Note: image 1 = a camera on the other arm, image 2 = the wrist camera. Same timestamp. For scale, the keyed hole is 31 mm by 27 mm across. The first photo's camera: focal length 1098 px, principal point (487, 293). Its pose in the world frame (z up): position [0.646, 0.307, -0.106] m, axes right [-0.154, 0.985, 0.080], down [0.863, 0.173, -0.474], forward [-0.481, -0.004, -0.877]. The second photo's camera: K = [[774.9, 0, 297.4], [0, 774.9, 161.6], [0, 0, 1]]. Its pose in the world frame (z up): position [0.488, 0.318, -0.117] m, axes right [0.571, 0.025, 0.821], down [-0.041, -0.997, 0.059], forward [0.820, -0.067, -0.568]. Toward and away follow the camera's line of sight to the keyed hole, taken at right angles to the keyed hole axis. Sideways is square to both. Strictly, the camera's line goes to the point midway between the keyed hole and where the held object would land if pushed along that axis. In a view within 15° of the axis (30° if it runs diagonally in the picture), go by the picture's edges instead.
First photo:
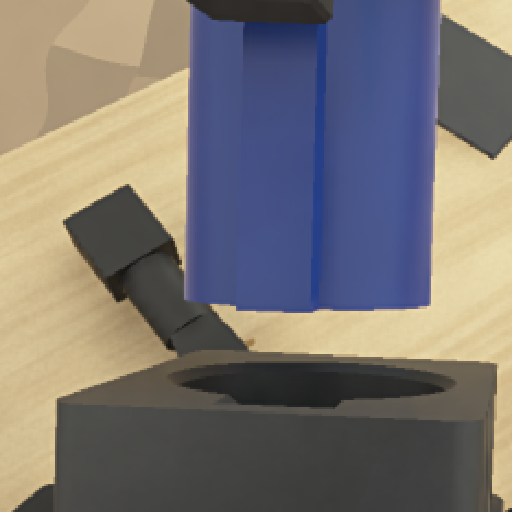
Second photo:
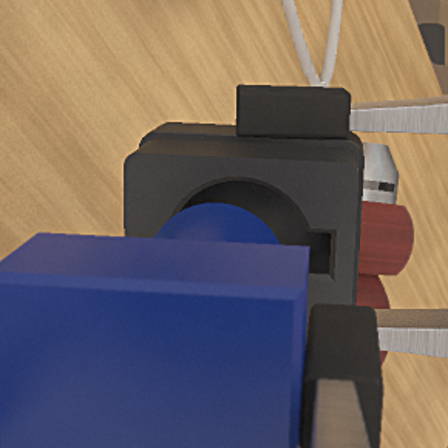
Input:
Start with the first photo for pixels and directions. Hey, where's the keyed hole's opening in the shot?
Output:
(314, 378)
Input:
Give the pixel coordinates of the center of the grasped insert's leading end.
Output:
(309, 300)
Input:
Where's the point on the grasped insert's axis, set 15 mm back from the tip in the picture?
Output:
(313, 155)
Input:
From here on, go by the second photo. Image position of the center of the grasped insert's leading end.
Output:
(216, 270)
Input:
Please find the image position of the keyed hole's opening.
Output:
(238, 250)
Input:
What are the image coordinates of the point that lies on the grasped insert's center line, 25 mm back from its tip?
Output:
(190, 326)
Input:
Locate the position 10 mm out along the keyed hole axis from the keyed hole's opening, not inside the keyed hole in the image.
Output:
(230, 267)
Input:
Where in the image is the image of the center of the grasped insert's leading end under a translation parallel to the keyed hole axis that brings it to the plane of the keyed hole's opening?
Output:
(223, 256)
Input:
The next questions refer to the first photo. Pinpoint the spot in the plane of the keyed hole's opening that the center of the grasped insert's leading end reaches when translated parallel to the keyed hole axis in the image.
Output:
(307, 374)
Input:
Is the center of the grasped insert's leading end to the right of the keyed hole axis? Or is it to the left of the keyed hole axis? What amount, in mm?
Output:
left, 1 mm
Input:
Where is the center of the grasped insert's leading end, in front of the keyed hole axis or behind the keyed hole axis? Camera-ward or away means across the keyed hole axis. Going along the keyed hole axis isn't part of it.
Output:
behind
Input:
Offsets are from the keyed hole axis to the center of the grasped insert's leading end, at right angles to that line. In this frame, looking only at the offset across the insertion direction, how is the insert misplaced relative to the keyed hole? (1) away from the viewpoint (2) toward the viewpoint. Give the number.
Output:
1
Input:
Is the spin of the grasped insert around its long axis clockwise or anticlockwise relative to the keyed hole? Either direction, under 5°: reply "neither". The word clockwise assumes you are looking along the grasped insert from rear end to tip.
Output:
neither
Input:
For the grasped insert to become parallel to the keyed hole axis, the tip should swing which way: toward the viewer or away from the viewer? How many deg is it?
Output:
0°
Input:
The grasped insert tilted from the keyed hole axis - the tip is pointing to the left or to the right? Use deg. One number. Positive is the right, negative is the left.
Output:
0
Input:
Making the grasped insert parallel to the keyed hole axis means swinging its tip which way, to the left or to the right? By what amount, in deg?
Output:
0°
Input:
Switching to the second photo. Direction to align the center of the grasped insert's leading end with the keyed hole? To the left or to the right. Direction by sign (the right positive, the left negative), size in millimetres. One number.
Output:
2
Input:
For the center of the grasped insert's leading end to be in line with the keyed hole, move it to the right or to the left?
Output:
right
